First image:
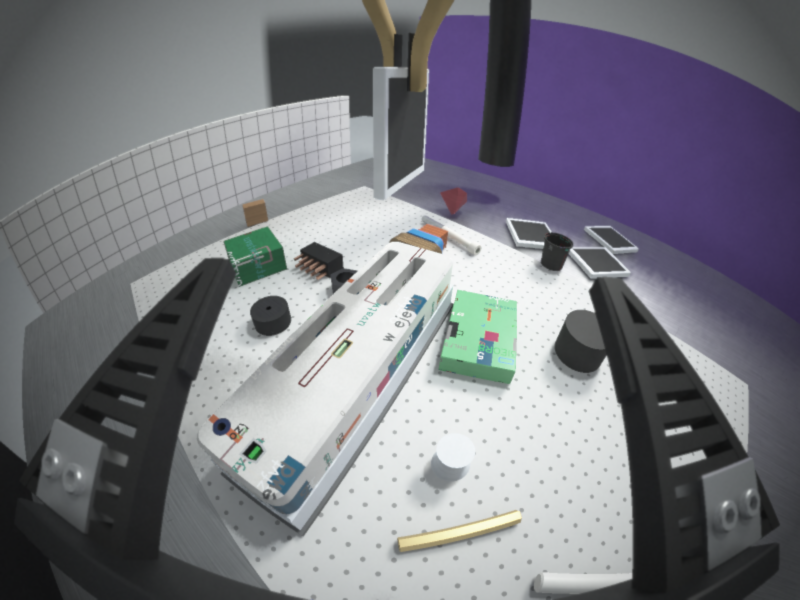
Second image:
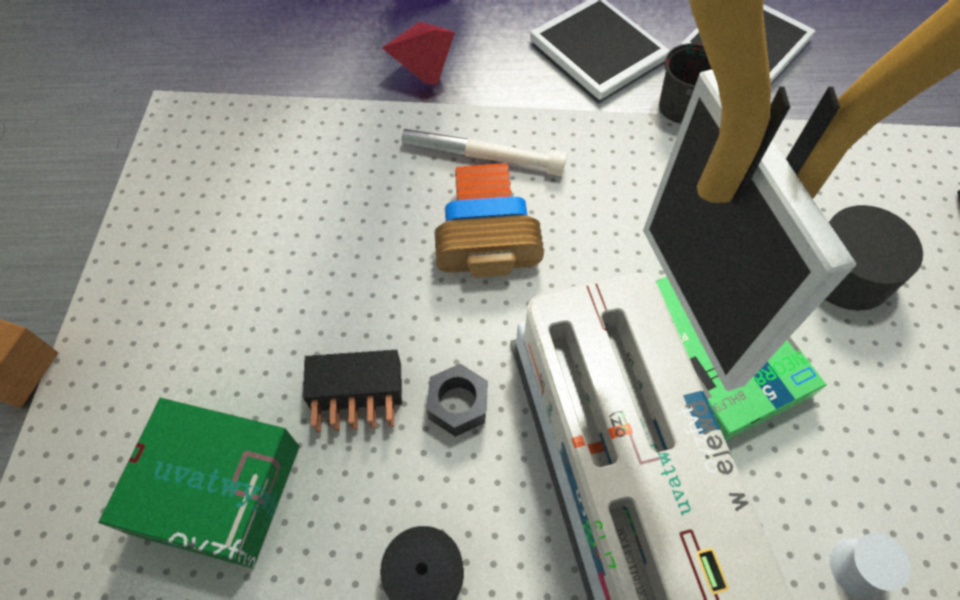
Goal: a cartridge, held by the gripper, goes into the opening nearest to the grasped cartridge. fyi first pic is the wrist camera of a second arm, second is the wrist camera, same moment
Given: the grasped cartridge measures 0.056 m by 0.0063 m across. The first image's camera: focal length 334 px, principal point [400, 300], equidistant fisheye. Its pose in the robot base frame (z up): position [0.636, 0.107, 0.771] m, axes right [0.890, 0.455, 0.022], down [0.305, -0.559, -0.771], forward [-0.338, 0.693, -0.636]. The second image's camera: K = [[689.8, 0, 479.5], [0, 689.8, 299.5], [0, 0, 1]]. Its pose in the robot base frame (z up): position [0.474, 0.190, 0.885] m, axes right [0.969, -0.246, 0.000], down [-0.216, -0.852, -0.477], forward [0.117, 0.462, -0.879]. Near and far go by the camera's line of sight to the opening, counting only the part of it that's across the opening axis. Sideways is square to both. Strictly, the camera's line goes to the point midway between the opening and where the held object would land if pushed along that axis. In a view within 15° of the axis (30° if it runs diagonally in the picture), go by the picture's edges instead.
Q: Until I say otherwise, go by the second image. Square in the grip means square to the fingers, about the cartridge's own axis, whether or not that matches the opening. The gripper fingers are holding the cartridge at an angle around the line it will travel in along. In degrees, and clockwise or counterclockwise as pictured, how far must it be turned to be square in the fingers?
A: 17.7 degrees, clockwise
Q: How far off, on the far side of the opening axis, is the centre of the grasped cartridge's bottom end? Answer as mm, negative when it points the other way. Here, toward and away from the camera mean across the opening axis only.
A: -3.7
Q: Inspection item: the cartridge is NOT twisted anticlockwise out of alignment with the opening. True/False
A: False
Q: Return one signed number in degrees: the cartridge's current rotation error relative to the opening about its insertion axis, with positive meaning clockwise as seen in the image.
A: -3.4
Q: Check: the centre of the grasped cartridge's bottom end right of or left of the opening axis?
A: Right
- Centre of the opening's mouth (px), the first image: [402, 278]
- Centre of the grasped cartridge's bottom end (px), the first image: [401, 183]
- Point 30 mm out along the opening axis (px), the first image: [404, 239]
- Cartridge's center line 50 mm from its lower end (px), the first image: [404, 94]
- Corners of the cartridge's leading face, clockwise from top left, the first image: [375, 199], [415, 170], [422, 171], [383, 200]
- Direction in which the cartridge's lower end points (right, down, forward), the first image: [-0.02, 0.77, 0.64]
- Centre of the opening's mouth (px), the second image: [637, 376]
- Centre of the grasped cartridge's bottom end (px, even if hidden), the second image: [690, 303]
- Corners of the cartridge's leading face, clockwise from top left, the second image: [644, 231], [658, 227], [742, 384], [726, 389]
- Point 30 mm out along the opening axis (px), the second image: [654, 343]
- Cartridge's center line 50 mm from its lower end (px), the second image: [749, 200]
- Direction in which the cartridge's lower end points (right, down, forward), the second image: [0.00, 0.48, 0.88]
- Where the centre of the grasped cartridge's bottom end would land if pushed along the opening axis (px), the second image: [641, 389]
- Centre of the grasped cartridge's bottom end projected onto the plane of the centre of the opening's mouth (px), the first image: [399, 282]
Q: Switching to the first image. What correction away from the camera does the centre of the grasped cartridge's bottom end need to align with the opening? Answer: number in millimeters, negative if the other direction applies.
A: 4.7
